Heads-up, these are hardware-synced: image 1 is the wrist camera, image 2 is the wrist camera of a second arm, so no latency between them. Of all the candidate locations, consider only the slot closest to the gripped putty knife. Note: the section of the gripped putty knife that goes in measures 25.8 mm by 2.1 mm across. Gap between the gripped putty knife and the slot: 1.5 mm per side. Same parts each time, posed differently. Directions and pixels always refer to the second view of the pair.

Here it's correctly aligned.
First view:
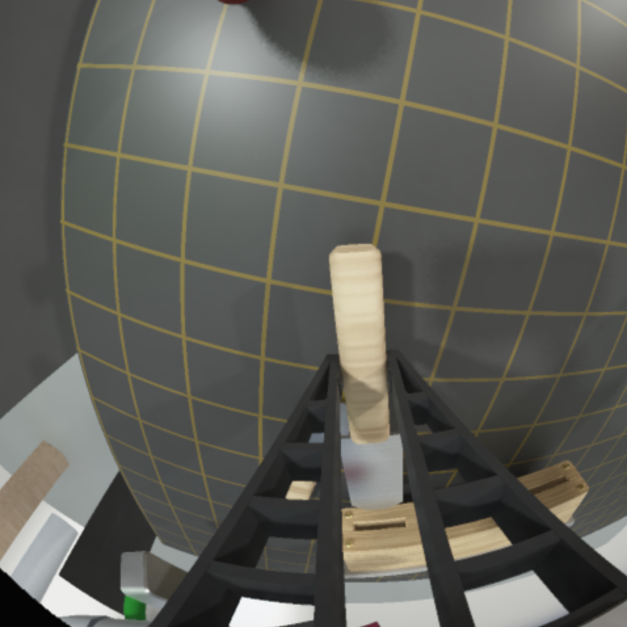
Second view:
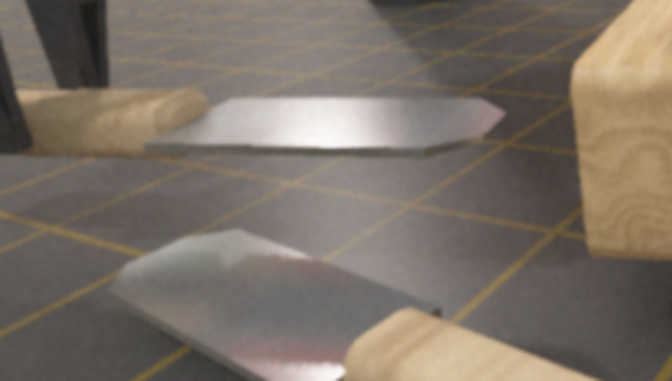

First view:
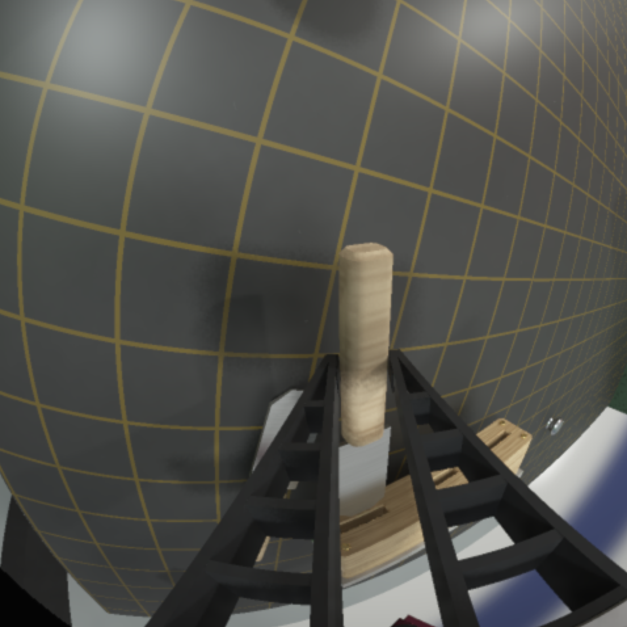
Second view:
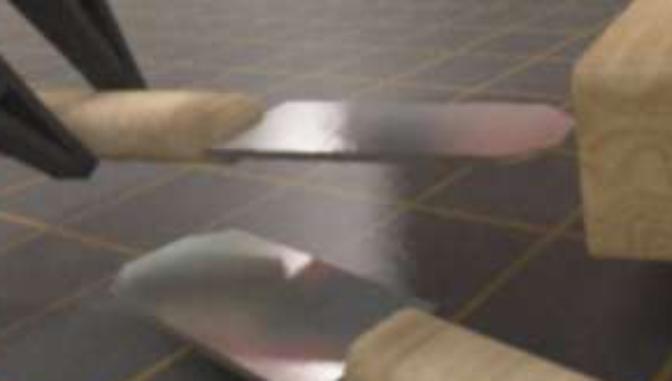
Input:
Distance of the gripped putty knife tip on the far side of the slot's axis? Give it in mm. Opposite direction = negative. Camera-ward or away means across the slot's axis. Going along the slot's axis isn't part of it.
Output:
0
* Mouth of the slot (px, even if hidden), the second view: [616, 127]
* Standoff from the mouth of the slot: 9 mm

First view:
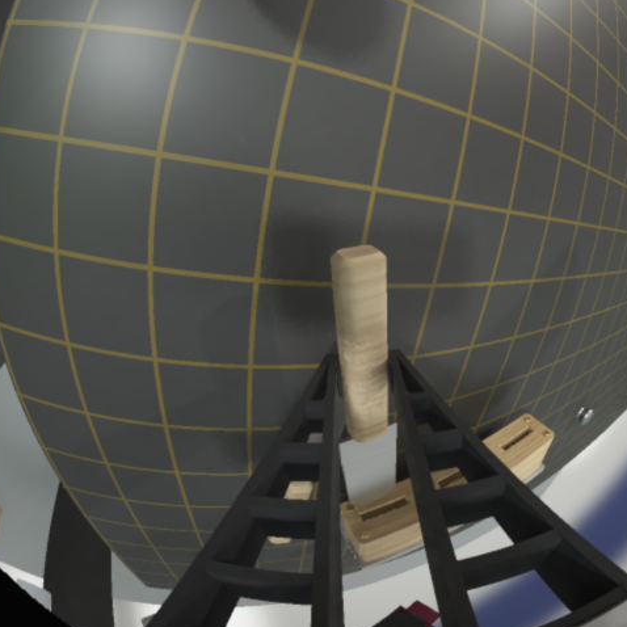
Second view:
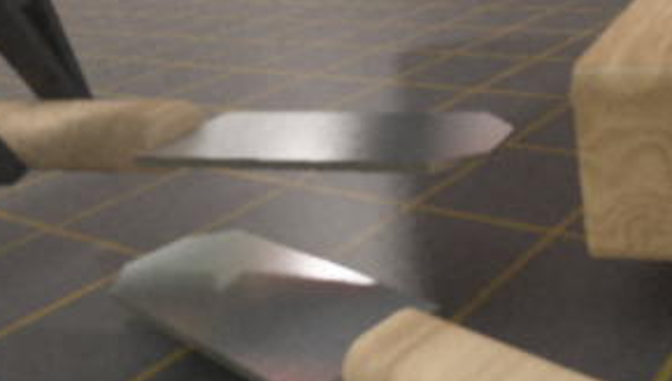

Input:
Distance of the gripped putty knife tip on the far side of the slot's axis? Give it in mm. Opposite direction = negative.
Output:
-6
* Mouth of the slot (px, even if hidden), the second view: [616, 127]
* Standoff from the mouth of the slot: 19 mm
